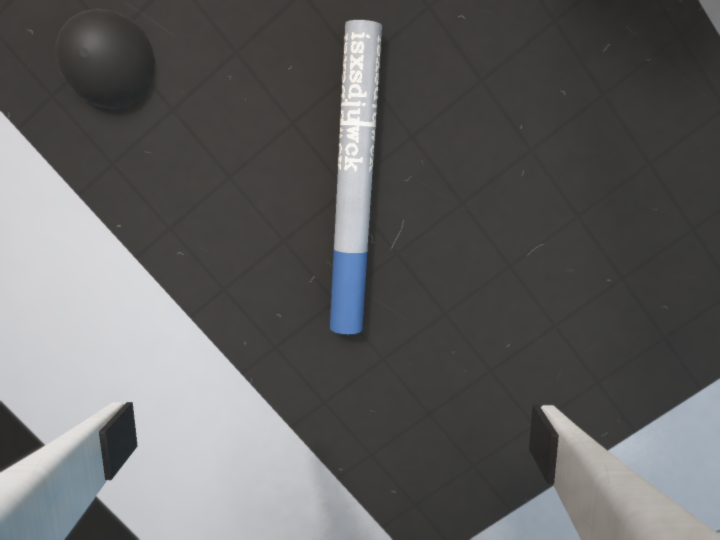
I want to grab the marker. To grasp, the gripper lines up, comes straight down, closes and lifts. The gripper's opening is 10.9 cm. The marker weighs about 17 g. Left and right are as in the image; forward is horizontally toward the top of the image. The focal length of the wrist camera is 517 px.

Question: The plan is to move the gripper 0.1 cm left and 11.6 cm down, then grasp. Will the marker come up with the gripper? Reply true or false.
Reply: true

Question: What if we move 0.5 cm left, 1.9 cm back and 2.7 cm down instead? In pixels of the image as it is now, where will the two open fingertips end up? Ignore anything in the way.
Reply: (161, 434) and (486, 436)

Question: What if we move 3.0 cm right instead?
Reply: (245, 424) and (642, 427)

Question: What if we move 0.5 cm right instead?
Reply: (155, 424) and (550, 426)

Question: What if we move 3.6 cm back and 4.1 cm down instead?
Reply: (194, 454) and (488, 456)
